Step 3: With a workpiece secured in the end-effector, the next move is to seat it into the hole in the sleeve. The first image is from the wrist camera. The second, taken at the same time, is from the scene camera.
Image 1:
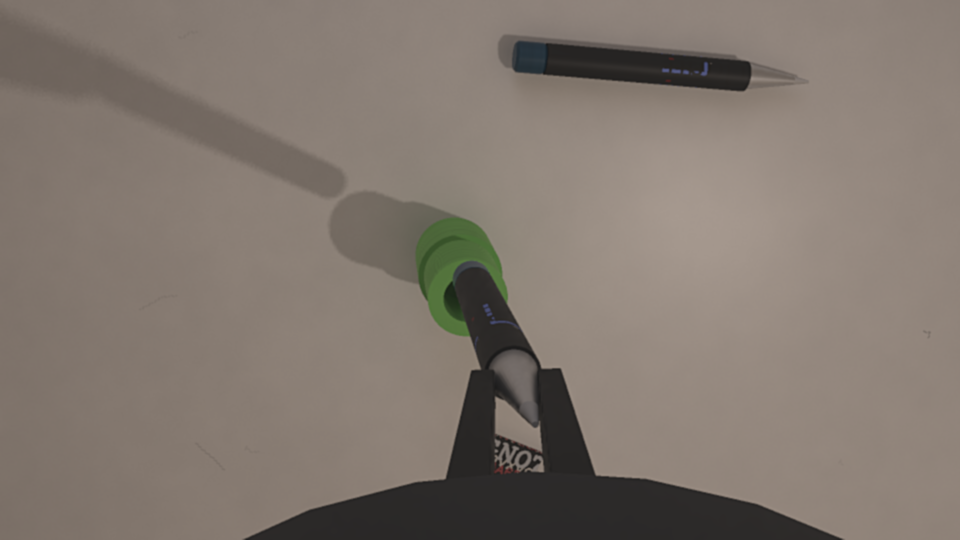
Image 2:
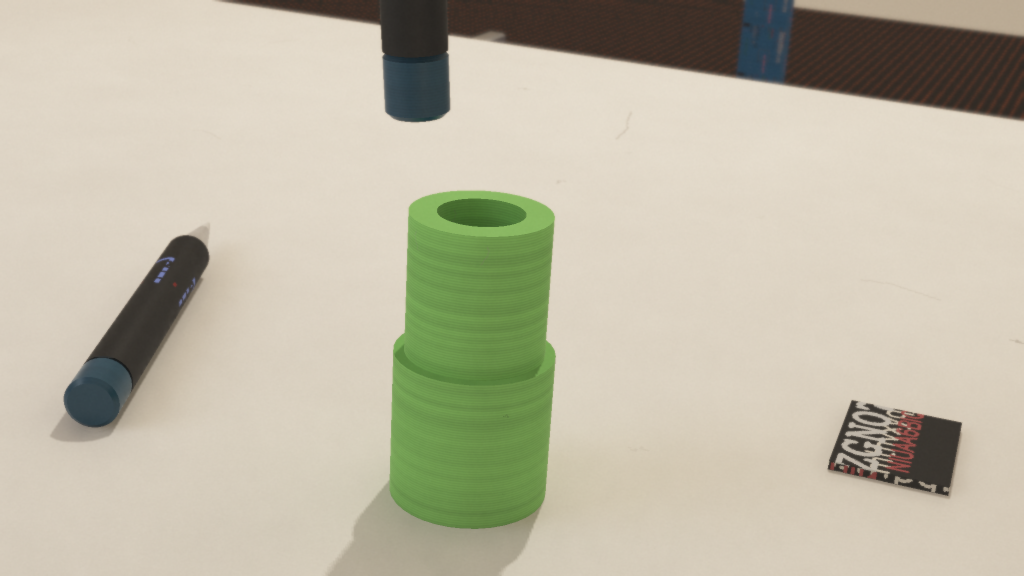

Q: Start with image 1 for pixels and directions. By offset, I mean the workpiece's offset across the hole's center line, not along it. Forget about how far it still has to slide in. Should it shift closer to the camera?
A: No
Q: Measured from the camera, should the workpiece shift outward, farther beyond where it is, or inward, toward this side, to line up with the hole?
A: Outward
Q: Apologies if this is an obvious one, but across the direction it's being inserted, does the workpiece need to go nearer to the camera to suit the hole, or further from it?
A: further
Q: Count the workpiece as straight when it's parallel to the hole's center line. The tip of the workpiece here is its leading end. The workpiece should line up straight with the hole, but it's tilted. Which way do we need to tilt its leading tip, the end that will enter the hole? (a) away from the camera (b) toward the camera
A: b
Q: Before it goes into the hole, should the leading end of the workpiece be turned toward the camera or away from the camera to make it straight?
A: toward
